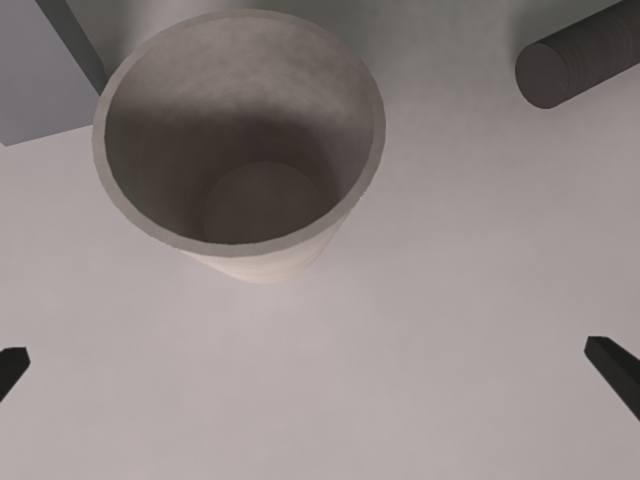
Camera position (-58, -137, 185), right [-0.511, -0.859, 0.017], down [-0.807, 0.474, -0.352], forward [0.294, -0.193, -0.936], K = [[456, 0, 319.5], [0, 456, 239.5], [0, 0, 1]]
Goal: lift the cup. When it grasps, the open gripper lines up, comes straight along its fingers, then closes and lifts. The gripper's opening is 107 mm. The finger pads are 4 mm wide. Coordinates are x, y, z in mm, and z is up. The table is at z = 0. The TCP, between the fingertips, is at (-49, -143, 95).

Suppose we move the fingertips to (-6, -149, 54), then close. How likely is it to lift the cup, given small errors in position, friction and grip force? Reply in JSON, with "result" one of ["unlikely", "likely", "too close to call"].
{"result": "unlikely"}
